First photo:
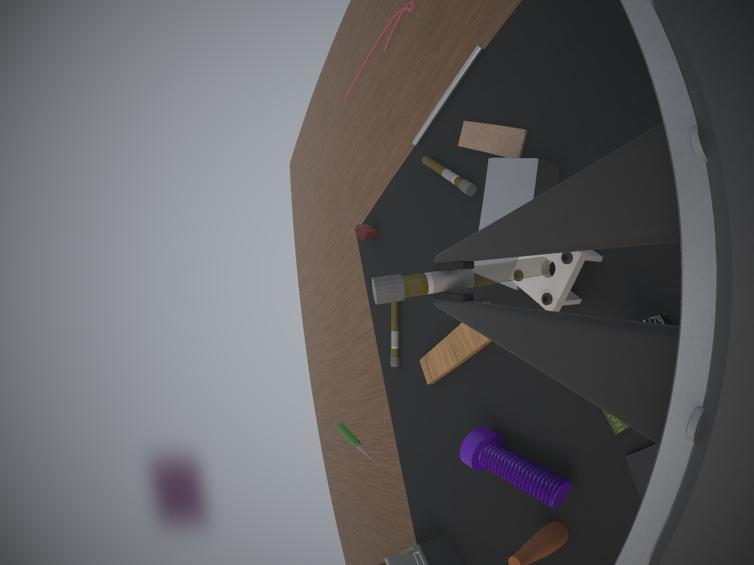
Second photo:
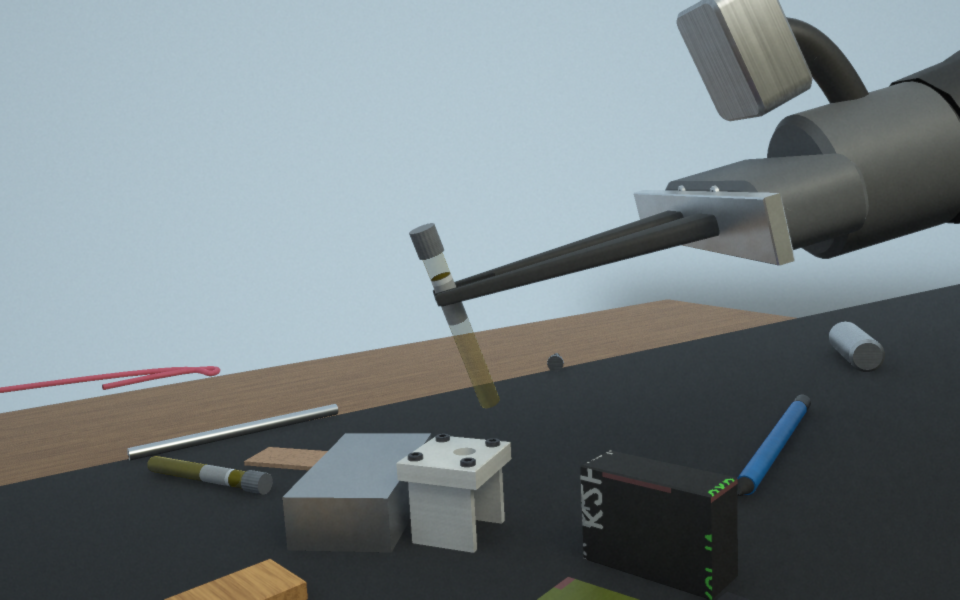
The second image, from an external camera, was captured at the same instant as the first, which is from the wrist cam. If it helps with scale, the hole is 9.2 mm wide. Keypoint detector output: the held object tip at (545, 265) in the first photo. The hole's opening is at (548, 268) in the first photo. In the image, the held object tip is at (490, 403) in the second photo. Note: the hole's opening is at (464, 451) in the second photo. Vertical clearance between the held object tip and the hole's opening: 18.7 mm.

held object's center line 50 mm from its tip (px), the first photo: (440, 281)
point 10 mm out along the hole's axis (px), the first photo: (536, 268)
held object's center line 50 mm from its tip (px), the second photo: (446, 291)
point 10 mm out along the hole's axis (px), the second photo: (463, 427)
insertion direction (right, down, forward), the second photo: [0.05, 0.99, 0.15]
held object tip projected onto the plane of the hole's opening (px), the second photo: (493, 448)
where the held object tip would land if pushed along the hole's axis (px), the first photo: (567, 266)
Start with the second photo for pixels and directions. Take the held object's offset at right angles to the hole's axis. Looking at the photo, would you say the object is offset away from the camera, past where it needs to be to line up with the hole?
Yes
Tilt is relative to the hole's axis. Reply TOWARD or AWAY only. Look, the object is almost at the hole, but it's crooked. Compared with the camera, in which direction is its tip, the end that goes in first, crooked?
AWAY
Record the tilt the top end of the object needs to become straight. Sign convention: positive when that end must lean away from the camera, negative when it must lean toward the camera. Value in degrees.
10°
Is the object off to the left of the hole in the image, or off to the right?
It's off to the right.
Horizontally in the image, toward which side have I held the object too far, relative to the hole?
The right.
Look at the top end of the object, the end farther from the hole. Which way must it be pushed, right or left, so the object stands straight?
Right
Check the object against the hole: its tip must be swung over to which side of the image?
Left
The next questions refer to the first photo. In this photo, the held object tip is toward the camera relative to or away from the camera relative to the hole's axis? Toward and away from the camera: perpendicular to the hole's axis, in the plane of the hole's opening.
toward
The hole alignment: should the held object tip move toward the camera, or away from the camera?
away
